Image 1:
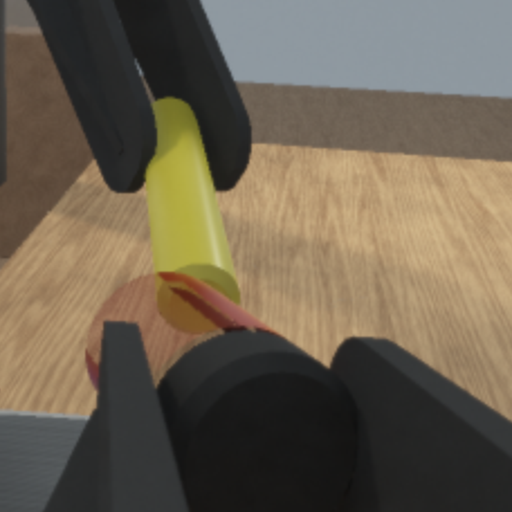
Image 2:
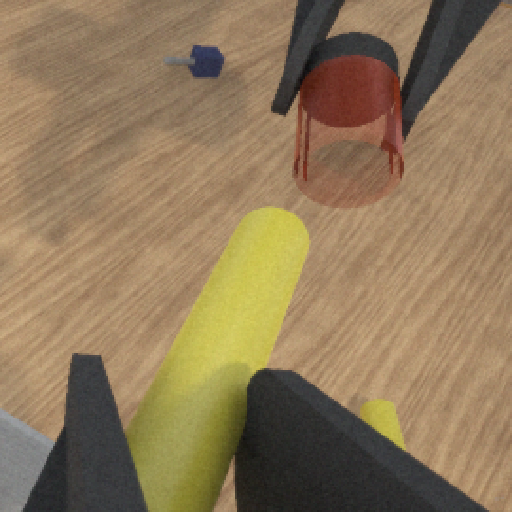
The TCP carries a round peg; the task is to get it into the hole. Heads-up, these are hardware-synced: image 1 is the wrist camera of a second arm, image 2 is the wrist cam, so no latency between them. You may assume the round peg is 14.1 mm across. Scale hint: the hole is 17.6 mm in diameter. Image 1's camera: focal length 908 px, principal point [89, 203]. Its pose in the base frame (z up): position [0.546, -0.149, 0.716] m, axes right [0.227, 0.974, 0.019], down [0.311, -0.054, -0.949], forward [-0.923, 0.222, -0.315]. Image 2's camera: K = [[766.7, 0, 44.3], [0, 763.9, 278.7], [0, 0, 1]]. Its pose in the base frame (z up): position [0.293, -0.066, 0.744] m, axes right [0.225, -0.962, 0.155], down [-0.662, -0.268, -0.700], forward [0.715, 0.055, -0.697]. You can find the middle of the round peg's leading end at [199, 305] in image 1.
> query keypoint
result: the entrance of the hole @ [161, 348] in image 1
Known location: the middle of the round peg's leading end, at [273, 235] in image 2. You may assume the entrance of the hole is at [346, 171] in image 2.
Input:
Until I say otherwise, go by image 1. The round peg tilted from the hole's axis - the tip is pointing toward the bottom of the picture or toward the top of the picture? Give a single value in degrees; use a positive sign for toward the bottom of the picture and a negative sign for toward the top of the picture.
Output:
17
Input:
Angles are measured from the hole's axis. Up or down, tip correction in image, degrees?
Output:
Up 17°
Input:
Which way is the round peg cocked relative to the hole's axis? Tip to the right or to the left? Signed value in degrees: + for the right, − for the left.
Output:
-14
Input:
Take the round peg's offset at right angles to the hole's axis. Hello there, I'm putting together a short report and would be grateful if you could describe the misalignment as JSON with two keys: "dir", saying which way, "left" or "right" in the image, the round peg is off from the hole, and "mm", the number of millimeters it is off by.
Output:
{"dir": "right", "mm": 14}
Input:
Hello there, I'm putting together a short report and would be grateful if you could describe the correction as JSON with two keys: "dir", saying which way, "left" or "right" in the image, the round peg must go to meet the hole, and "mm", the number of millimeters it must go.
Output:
{"dir": "left", "mm": 14}
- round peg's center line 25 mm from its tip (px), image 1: [187, 235]
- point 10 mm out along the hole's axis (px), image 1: [141, 327]
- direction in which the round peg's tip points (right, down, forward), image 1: [-0.02, 0.44, -0.90]
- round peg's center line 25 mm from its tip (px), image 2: [244, 299]
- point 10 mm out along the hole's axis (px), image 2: [346, 205]
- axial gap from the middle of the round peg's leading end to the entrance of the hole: 23 mm
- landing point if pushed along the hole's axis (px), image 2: [281, 158]
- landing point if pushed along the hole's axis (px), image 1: [254, 347]
